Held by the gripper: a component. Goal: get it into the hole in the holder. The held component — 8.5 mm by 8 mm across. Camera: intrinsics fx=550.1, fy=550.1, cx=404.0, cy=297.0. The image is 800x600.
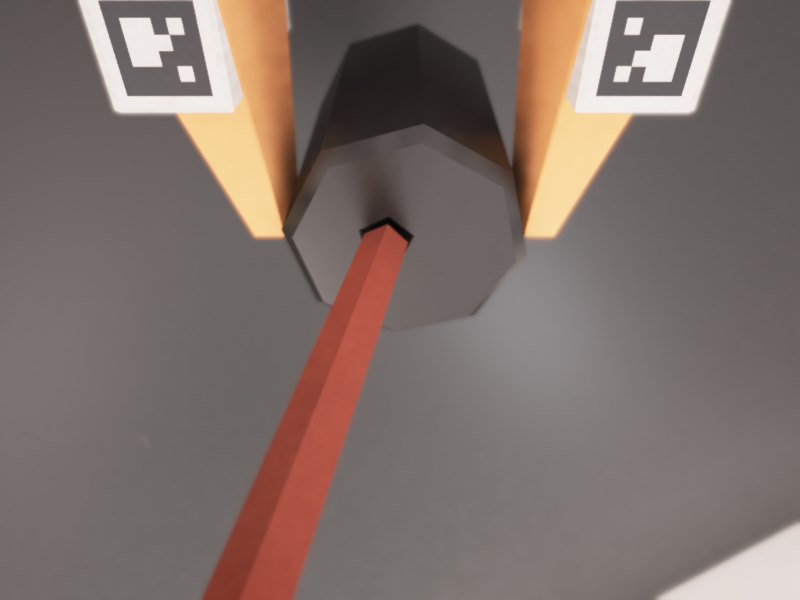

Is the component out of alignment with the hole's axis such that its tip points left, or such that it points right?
right
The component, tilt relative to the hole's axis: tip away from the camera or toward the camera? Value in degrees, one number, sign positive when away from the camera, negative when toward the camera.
+1
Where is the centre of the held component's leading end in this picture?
(385, 243)
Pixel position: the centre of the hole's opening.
(385, 240)
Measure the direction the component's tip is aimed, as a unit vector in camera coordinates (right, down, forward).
[0.18, -0.61, 0.77]
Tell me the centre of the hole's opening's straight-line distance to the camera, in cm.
10.7 cm
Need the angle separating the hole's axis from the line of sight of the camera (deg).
34 degrees
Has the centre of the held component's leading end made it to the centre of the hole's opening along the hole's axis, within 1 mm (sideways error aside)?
yes
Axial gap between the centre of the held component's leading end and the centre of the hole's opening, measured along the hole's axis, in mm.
0.8 mm
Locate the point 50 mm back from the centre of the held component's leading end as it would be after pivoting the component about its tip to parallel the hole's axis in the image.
(373, 475)
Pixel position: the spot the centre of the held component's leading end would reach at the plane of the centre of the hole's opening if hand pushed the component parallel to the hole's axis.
(385, 240)
